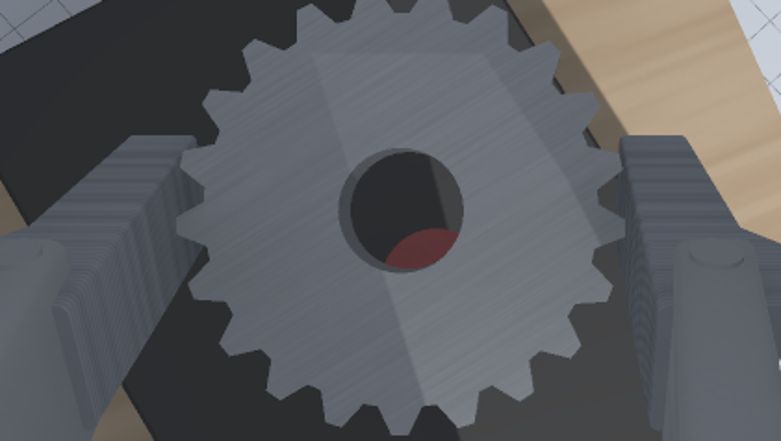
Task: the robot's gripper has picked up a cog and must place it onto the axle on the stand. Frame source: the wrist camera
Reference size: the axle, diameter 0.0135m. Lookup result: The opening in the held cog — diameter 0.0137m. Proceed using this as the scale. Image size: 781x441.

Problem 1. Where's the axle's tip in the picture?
[436, 282]
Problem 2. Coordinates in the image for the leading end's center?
[409, 210]
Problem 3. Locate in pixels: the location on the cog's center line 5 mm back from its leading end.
[403, 210]
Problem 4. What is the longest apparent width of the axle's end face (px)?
110
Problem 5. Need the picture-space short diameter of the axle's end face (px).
108
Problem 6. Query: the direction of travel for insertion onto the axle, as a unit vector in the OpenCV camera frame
[-0.11, 0.15, 0.98]
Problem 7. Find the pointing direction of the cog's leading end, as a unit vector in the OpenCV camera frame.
[0.00, -0.01, 1.00]
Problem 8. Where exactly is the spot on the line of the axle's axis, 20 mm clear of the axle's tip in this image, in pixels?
[442, 267]
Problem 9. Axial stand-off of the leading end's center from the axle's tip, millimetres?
Can't tell exactly from nearly end-on: roughly 0 to 12 mm. A side view would settle it.
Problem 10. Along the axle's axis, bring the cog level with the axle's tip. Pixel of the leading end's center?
[408, 218]
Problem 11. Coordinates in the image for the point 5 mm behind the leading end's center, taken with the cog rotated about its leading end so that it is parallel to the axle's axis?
[409, 203]
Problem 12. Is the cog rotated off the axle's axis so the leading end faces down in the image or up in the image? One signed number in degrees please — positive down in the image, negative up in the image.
-9
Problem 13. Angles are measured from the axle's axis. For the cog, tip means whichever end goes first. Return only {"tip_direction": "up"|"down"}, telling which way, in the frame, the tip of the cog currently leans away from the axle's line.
{"tip_direction": "up"}
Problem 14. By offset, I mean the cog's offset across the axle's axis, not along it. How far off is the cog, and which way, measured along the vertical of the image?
7.9 mm toward the top
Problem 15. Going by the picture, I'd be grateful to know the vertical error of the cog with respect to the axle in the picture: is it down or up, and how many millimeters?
Up, 7.9 mm
